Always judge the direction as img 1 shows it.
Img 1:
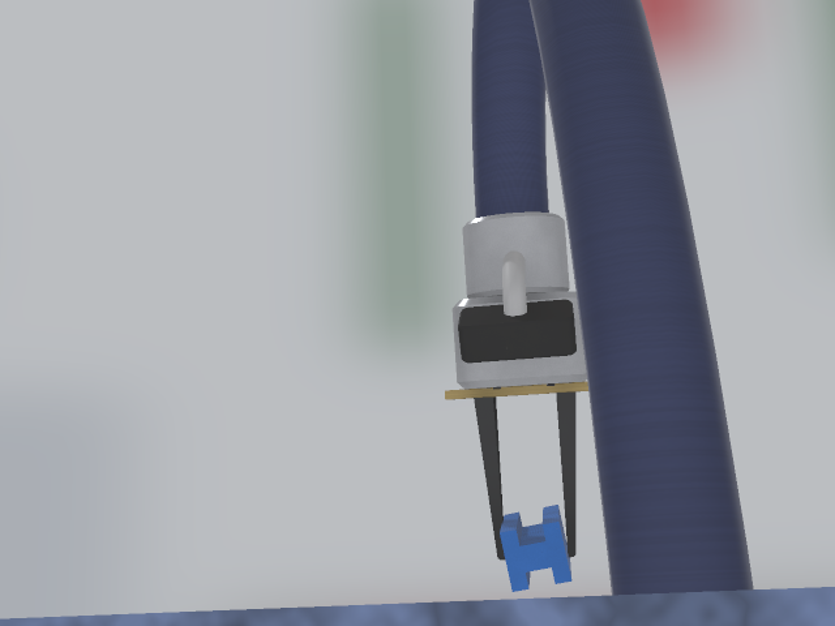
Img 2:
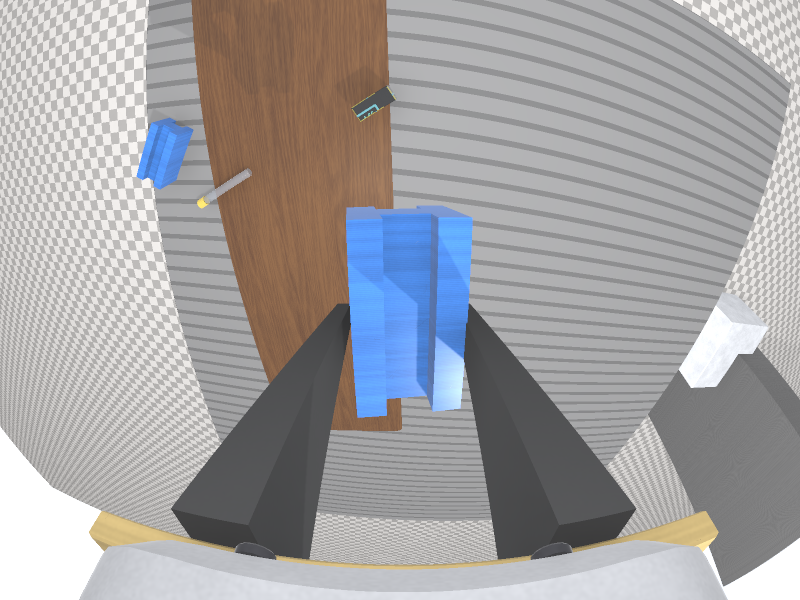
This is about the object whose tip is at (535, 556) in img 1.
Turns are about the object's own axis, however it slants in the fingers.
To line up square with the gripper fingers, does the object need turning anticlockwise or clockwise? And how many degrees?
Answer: 8 degrees clockwise
